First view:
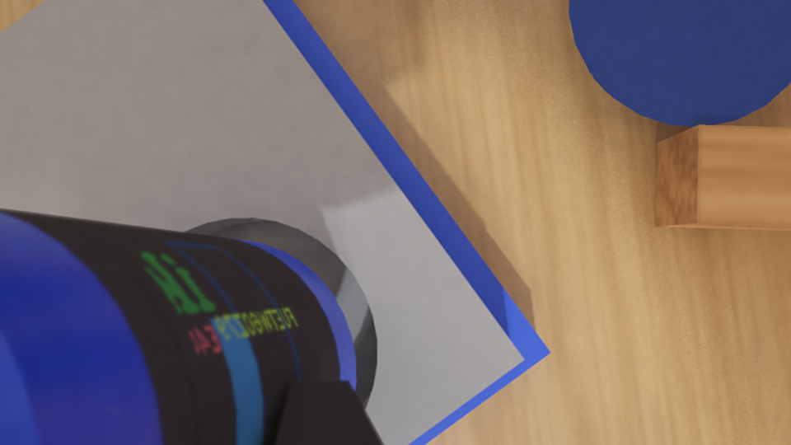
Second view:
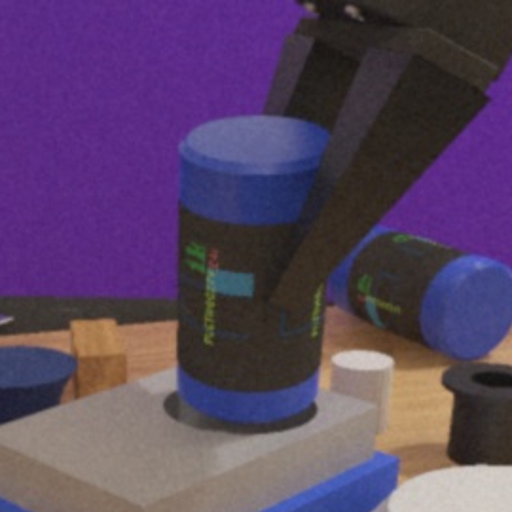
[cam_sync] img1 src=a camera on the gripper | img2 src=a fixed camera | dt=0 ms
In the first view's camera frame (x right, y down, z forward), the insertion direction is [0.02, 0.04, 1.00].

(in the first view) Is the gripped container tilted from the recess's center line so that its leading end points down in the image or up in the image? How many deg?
Down, 2 degrees
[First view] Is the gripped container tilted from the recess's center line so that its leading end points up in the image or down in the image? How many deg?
Down, 2 degrees
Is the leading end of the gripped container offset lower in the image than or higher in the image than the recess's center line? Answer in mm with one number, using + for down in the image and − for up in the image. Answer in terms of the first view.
2
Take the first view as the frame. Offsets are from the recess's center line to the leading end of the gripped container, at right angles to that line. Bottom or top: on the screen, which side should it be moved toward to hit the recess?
top
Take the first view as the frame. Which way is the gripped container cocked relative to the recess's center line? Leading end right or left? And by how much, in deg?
Right, 10 degrees
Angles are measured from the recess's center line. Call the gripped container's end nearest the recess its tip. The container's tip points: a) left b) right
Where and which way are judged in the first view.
b
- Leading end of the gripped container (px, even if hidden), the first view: [235, 368]
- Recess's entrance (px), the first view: [242, 352]
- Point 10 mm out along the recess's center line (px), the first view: [227, 362]
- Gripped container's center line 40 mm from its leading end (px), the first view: [70, 417]
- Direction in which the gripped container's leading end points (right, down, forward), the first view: [0.19, 0.08, 0.98]
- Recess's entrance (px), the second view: [239, 405]
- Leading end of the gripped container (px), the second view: [246, 390]
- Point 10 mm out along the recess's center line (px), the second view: [241, 372]
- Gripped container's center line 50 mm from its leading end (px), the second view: [255, 221]
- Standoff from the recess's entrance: 5 mm
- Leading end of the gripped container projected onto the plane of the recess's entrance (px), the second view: [246, 405]
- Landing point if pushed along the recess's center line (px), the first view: [242, 363]
